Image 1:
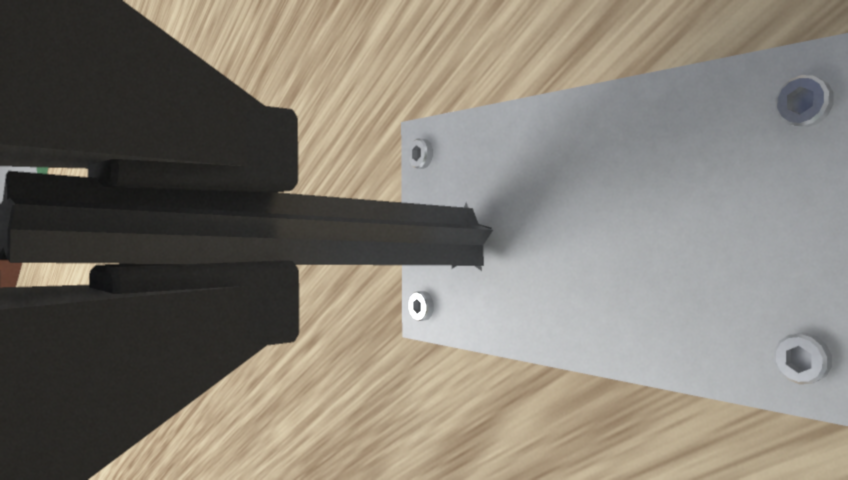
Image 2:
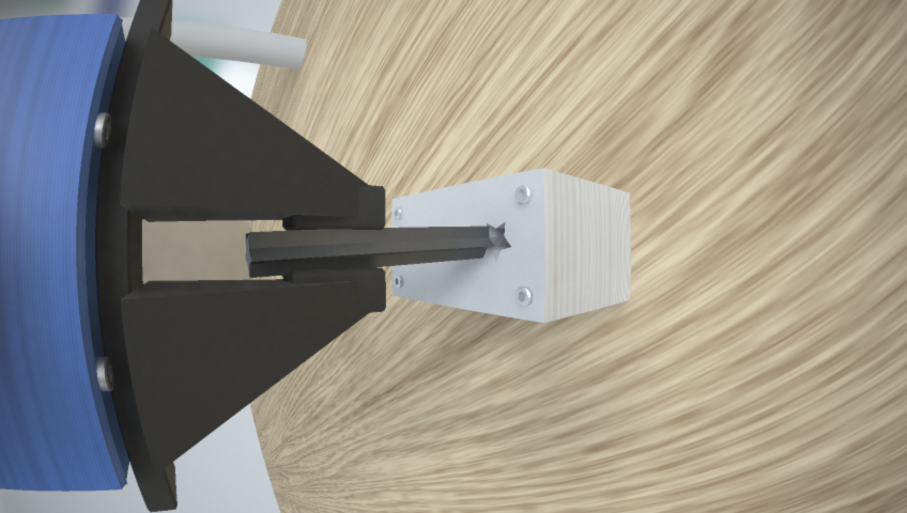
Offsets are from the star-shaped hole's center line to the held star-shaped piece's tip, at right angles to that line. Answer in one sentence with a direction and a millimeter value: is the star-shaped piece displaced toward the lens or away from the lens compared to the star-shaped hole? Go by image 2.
It is displaced 2.9 mm away from the lens.
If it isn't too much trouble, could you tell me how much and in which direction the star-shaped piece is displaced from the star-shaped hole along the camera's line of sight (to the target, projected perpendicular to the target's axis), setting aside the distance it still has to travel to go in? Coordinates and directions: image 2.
2.9 mm away from the camera
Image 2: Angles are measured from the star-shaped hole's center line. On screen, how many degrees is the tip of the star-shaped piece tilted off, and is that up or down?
3°, up
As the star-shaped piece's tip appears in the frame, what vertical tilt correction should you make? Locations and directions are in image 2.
Tip tilted down
